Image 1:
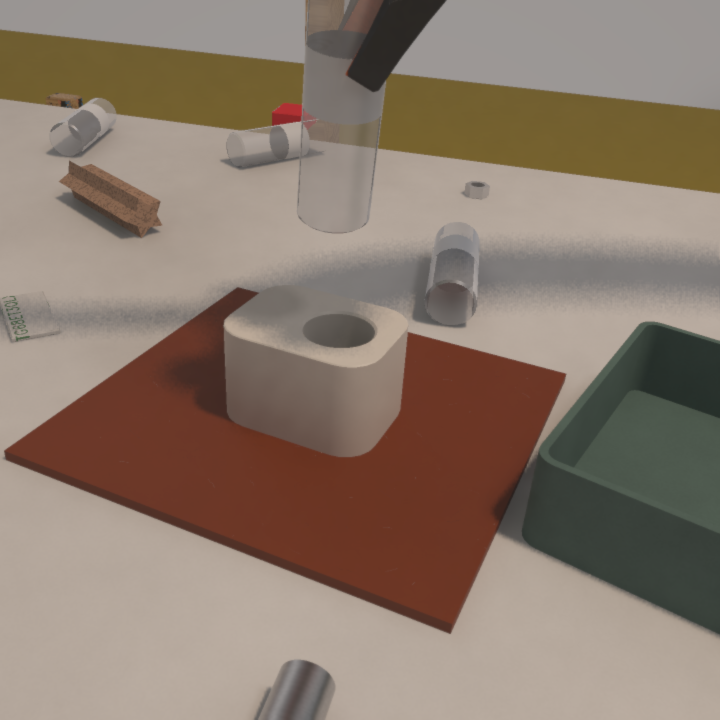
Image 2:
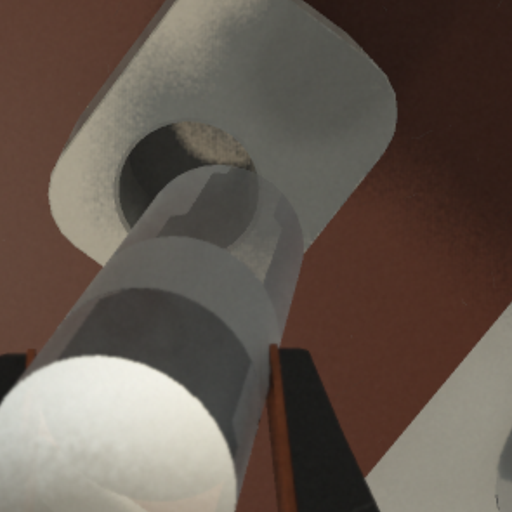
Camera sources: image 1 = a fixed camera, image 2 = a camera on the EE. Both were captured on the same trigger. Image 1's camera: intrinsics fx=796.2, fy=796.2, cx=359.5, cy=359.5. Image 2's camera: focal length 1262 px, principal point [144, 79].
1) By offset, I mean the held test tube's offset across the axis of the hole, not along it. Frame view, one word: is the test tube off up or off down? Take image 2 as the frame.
up
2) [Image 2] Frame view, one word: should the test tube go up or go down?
down
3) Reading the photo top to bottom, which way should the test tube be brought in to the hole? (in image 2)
Toward the bottom
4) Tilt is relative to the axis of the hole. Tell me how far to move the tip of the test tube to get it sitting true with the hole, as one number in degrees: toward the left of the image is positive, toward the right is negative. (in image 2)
9°
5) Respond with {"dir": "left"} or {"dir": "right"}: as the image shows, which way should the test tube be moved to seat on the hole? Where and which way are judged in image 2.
{"dir": "left"}
